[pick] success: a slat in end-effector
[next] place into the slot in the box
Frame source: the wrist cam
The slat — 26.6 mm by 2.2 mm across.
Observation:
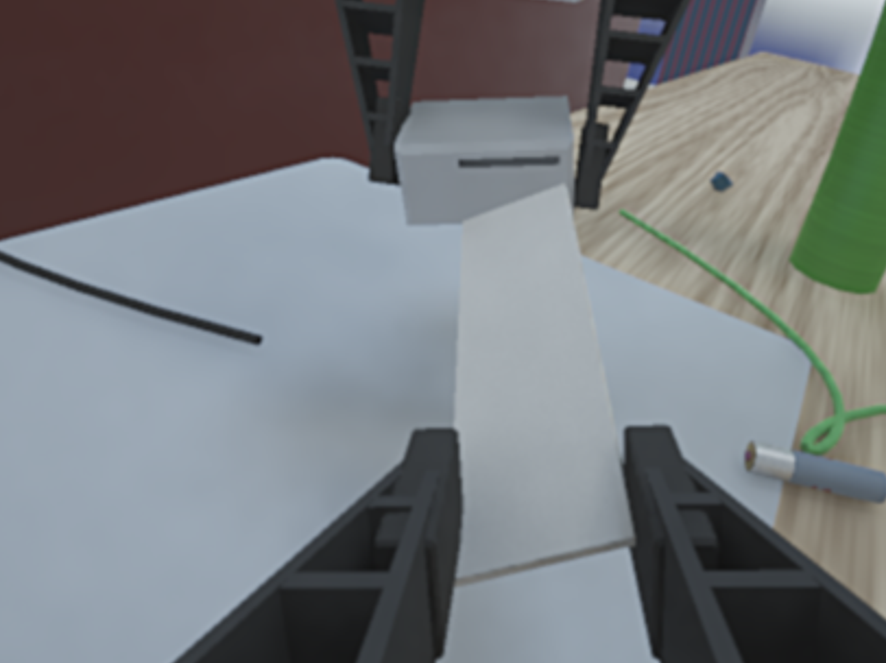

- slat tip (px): [514, 206]
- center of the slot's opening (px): [508, 162]
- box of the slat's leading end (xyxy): [462, 183, 567, 227]
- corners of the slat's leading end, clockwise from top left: [462, 221], [564, 183], [567, 190], [466, 227]
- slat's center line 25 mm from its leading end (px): [519, 272]
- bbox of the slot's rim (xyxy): [458, 155, 559, 168]
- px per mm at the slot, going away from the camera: 3.4
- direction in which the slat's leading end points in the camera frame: [-0.03, -0.60, 0.80]
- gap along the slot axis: 19.8 mm
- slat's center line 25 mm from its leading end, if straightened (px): [512, 263]
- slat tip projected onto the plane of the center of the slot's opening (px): [515, 171]

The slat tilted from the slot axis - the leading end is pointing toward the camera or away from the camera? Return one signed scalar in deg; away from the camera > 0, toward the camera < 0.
-5.4

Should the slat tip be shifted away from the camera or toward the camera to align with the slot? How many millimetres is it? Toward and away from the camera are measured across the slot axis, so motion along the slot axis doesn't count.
2.5 mm toward

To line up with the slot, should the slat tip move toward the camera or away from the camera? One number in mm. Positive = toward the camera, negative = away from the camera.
2.5

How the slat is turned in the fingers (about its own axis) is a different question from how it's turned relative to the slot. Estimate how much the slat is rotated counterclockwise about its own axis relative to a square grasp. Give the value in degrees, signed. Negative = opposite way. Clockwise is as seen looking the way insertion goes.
20.2

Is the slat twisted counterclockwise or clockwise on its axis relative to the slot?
counterclockwise
